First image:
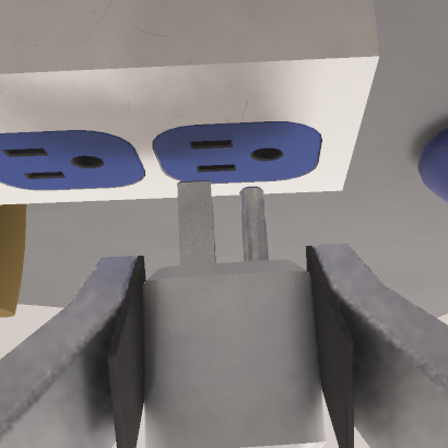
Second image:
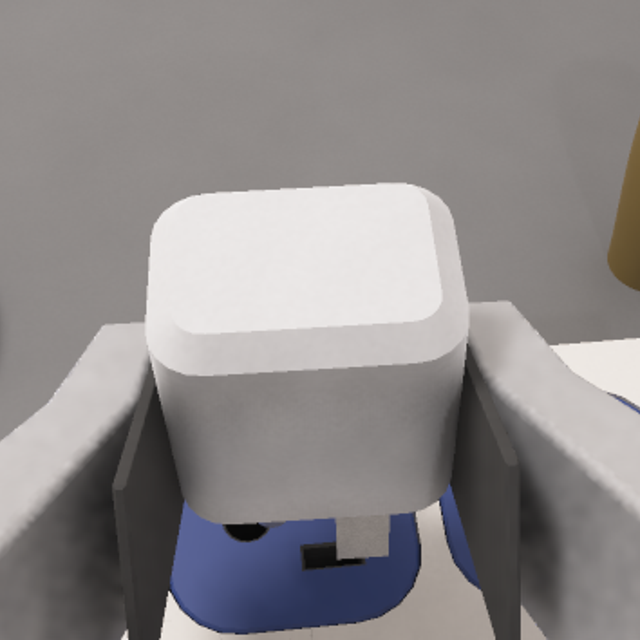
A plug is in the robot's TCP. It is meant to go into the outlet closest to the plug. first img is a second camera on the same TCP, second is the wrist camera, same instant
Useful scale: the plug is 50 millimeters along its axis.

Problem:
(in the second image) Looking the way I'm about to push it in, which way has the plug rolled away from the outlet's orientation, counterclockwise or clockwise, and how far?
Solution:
Clockwise, 3°.
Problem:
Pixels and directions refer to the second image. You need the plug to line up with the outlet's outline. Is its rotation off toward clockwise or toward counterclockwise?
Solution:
It's off toward clockwise.
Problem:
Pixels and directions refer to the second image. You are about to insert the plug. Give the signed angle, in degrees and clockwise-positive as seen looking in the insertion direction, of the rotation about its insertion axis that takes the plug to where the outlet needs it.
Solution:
-3°
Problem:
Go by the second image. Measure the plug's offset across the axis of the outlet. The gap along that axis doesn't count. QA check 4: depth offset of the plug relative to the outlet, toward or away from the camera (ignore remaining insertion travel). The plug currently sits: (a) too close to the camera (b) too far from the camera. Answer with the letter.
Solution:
a
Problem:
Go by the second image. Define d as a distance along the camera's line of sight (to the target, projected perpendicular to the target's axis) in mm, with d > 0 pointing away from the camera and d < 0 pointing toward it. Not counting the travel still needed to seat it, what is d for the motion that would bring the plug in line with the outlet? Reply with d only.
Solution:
4
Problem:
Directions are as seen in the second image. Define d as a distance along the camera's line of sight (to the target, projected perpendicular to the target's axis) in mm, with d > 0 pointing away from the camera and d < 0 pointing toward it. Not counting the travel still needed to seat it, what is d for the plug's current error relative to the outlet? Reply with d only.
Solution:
-4
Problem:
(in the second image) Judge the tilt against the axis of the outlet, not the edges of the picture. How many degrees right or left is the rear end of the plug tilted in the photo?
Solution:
2° left.
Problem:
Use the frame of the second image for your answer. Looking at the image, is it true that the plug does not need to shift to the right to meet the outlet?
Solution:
Yes
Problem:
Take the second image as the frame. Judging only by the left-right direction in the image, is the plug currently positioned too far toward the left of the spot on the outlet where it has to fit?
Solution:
No
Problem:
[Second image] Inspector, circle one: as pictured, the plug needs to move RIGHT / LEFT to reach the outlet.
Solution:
Left
